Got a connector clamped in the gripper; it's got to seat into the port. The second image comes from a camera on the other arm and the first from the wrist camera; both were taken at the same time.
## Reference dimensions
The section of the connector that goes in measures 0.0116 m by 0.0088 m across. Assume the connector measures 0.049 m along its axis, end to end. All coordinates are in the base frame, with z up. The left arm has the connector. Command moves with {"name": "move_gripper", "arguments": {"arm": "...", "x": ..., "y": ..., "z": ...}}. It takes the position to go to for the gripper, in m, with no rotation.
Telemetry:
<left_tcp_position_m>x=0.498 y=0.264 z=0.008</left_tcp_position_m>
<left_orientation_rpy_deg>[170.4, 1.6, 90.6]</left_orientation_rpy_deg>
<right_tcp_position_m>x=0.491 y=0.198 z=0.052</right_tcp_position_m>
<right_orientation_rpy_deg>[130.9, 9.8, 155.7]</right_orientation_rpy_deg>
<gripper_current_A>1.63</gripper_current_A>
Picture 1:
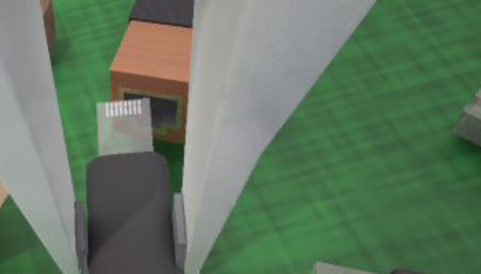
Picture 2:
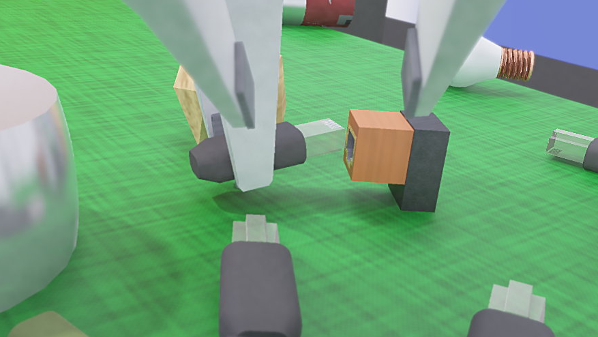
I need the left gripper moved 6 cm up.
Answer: {"name": "move_gripper", "arguments": {"arm": "left", "x": 0.498, "y": 0.264, "z": 0.068}}
